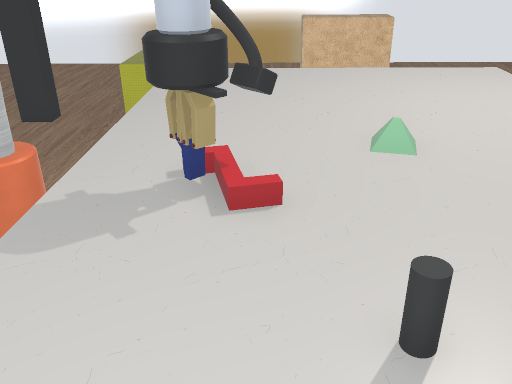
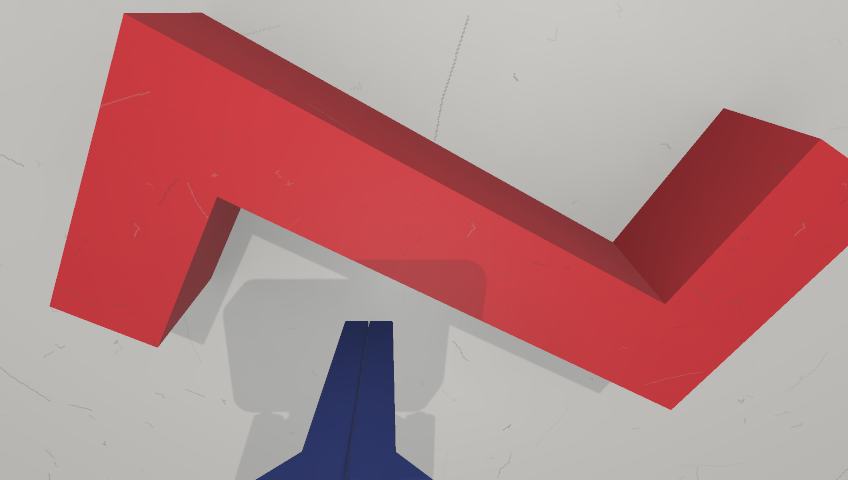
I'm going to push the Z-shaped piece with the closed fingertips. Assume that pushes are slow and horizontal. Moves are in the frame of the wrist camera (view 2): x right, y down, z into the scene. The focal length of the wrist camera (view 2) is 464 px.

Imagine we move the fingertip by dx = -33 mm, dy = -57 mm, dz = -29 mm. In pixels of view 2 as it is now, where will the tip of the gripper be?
(145, 50)

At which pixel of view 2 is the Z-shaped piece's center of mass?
(450, 223)

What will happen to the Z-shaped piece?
It slides, and turns clockwise by about 20° (seen from above).
